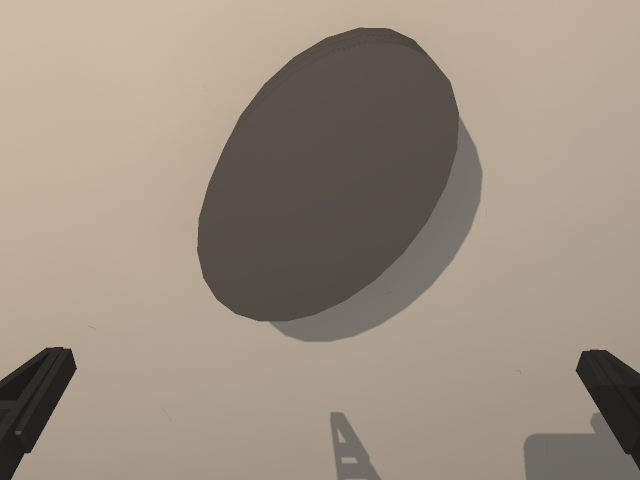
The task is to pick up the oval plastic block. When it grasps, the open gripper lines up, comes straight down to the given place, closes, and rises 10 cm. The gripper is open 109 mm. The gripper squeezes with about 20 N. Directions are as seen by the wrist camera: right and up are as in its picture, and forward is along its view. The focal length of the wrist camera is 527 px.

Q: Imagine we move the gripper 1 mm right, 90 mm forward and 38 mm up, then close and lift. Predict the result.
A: It's held firmly, and lifts cleanly.
